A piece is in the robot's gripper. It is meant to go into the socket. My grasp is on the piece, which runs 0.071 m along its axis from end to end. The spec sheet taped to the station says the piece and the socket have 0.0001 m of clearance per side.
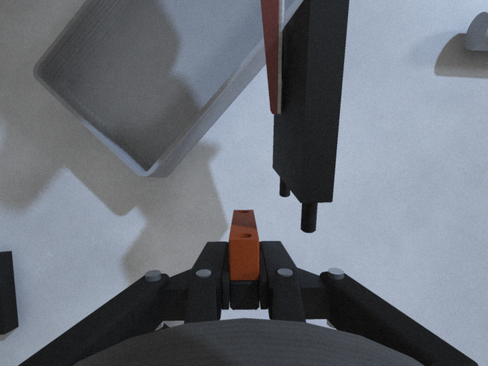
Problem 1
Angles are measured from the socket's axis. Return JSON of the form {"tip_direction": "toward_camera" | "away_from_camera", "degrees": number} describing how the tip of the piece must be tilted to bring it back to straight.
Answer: {"tip_direction": "toward_camera", "degrees": 9}
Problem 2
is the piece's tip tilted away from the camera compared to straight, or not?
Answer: yes
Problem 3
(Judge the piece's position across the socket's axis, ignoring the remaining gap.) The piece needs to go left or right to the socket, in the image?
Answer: Left
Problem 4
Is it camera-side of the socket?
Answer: No.
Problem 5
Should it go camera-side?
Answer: Yes.
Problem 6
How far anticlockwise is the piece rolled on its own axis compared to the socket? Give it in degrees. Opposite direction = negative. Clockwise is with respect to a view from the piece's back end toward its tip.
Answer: 3
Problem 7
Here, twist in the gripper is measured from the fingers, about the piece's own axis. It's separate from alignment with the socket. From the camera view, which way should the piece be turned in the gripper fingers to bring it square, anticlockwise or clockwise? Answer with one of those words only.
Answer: clockwise
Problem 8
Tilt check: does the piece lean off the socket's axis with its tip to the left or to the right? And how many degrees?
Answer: left, 1°
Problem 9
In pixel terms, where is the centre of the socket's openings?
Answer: (243, 221)
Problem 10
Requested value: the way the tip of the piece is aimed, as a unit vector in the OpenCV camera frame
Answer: [0.00, 0.97, 0.25]
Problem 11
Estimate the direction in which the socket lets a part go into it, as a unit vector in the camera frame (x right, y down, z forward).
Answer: [0.01, 1.00, 0.09]
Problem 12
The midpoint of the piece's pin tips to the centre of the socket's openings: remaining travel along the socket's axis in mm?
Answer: 3.7 mm
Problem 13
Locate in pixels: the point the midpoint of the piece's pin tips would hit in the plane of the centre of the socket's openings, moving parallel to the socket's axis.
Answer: (294, 219)
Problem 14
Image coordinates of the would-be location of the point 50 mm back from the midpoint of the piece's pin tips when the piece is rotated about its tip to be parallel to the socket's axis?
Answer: (295, 86)
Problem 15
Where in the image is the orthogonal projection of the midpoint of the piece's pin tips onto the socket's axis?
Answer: (243, 212)
